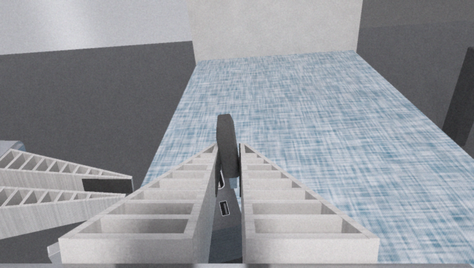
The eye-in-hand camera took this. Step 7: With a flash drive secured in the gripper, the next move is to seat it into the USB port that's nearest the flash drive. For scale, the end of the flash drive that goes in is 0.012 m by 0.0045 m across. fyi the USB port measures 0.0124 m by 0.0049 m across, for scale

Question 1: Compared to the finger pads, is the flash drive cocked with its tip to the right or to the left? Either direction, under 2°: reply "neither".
right
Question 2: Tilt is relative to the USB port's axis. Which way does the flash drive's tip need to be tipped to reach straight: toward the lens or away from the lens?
Away from the lens, by 2°.
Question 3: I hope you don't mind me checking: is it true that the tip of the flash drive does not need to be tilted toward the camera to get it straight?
Yes
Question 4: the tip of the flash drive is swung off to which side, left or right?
right
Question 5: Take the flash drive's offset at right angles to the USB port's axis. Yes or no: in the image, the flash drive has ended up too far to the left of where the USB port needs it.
No
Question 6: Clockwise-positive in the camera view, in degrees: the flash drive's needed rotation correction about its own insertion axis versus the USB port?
-13°
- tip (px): (234, 182)
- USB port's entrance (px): (224, 208)
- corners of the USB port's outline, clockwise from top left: (219, 202), (225, 200), (229, 214), (222, 215)
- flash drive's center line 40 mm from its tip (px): (225, 133)
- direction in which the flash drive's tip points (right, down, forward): [0.12, 0.82, 0.57]
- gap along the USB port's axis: 26 mm
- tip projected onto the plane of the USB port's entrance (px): (236, 207)
